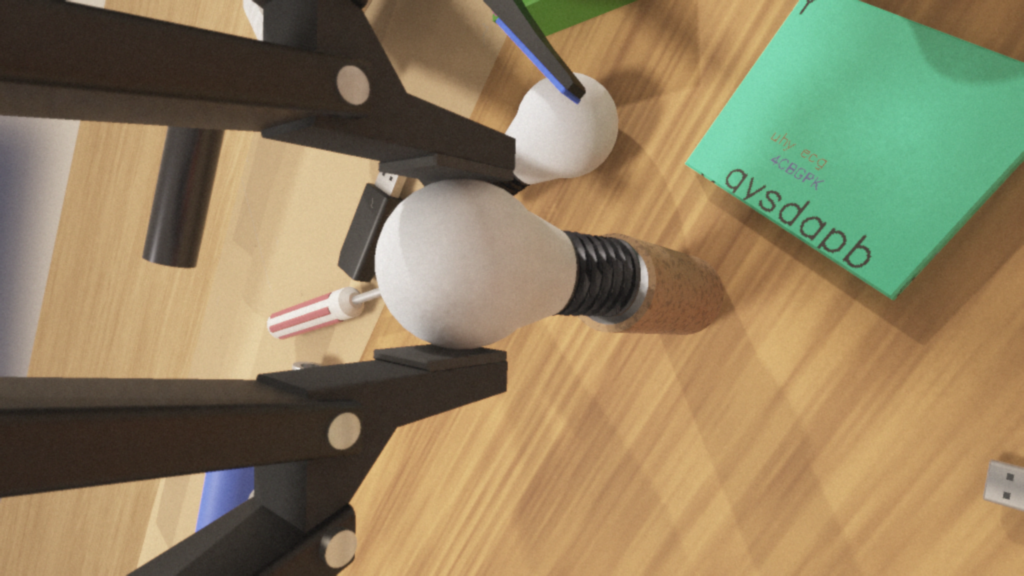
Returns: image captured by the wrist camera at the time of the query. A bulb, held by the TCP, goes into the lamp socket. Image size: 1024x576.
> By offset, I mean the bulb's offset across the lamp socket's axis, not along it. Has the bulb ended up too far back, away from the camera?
No
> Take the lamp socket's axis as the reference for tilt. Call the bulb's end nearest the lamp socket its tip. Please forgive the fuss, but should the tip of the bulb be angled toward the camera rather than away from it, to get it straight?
No
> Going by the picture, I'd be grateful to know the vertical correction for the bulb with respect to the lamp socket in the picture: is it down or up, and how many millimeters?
Down, 1.2 mm
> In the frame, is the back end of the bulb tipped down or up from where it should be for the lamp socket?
down
